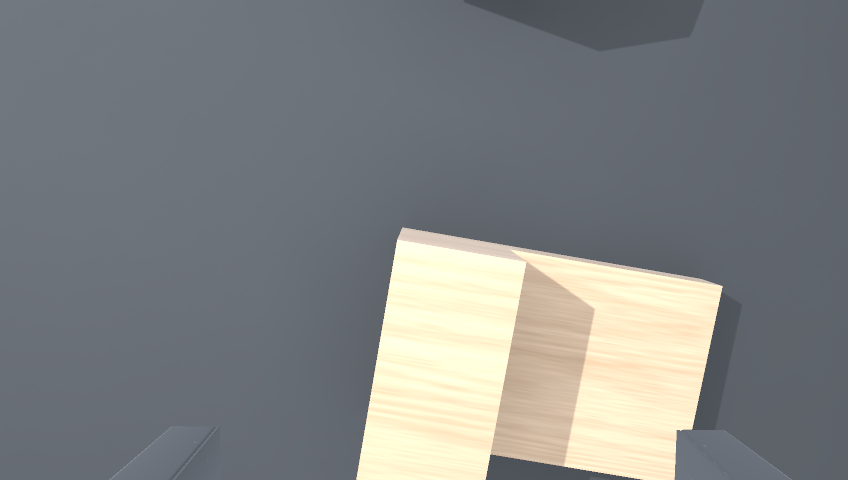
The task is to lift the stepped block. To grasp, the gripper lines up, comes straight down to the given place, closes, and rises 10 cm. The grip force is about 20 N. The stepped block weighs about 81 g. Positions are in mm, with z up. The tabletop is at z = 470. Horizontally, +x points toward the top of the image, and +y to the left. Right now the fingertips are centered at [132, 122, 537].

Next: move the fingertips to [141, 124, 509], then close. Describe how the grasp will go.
It's held firmly, and lifts cleanly.

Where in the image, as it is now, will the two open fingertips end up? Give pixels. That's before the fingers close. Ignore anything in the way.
[242, 372] and [623, 375]

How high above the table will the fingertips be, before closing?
39 mm
